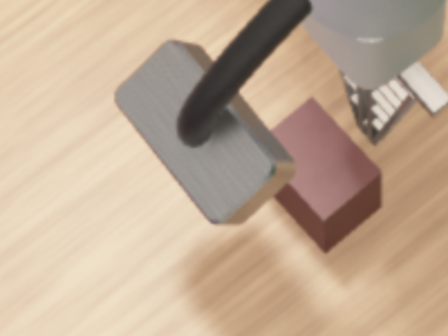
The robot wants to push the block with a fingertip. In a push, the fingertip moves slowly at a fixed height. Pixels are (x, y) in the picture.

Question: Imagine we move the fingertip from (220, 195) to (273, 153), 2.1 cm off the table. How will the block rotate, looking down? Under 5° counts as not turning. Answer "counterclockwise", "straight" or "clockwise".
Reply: clockwise
